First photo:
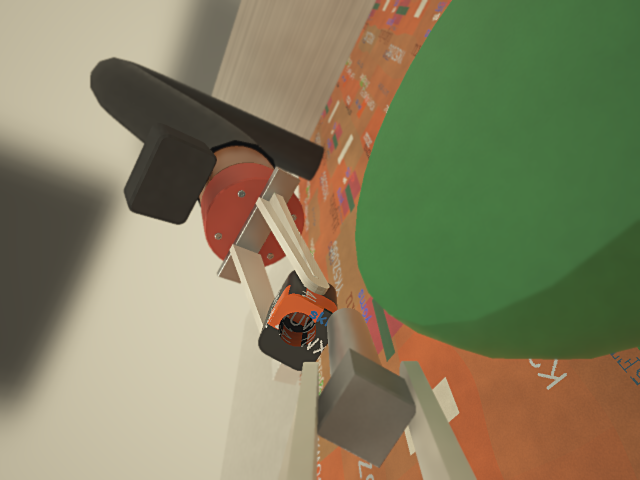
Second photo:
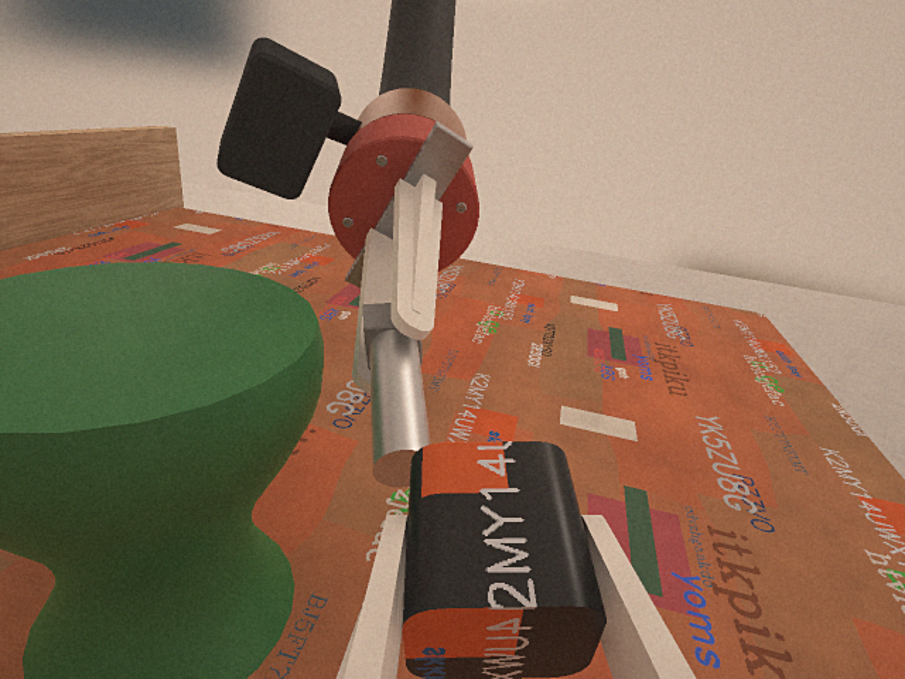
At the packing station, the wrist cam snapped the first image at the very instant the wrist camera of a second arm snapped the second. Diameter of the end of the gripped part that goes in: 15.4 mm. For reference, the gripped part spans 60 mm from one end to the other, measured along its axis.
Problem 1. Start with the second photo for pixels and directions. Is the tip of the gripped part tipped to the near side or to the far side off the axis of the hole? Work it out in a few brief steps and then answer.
Tip at (403, 469)
50 mm back along its center line: (393, 342)
If it were straight, that would be at (411, 345)
The difference has a component of 4.4 px to the near side
At about 2.43 px/mm, that's 4.4 / 2.43 = 1.8 mm
Its rear end leans asin(1.8 / 50) = 2° that way, so its tip points to the far side
Final answer: Far side
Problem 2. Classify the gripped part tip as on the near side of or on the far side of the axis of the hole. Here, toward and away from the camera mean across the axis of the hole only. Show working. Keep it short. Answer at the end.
The second photo: tip at (403, 469), hole at (478, 478)
The first photo: tip at (346, 326), hole at (297, 329)
Let g be the gap along the axis, d the offset away from the second photo's camera, and s the offset to the right in the second photo
s ≈ -17.4 mm
In the second photo it looks 3.5 mm out along the axis: 0.79 g - 0.6 d - 0.06 s = 3.5
In the first photo it looks 18.8 mm across the axis (right is positive): 0.93 d - 0.36 s = 18.8
Solving: g = 13.3 mm, d = 13.5 mm
Final answer: Far side
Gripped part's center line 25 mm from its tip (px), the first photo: (352, 354)
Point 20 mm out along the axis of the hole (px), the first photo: (293, 354)
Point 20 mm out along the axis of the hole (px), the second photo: (473, 412)
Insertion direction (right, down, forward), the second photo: [0.02, 0.61, -0.79]
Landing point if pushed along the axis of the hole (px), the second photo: (400, 516)
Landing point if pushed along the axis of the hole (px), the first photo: (344, 312)
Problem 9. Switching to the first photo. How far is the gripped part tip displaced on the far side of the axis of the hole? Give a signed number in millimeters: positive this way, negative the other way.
-8.9
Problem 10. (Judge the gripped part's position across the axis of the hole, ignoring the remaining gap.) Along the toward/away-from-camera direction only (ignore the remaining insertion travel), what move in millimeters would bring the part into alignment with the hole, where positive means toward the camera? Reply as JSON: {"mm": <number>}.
{"mm": -8.9}
